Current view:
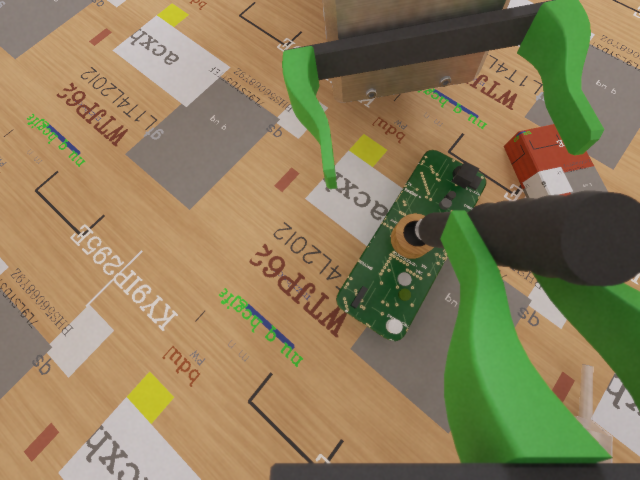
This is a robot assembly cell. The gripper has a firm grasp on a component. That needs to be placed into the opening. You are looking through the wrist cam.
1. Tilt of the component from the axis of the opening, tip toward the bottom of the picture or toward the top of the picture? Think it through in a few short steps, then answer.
Tip at (427, 229)
50 mm back along its center line: (499, 233)
If it were straight, that would be at (491, 173)
The difference has a component of 57.3 px toward the bottom of the picture
At about 3.66 px/mm, that's 57.3 / 3.66 = 15.7 mm
Its back end leans asin(15.7 / 50) = 18° that way, so its tip points toward the top of the picture
Answer: Up
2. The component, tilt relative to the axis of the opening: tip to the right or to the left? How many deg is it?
Left, 1 deg
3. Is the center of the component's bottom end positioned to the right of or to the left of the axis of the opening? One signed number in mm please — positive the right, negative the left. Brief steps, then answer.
Tip at (427, 229), opening at (416, 233)
Gap along the axis ≈ 5.0 mm
Pushed straight in, it lands at (423, 232)
Its miss has a component of 6.5 px to the right
Scale that way ≈ 2.27 px/mm
Offset = 6.5 / 2.27 = 2.9 mm
Answer: +2.9
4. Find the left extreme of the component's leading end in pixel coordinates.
(415, 229)
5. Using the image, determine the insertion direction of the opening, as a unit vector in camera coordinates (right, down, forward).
[0.02, 0.27, 0.96]
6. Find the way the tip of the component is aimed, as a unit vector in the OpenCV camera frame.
[0.00, -0.04, 1.00]
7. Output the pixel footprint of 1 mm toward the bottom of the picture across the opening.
2.2
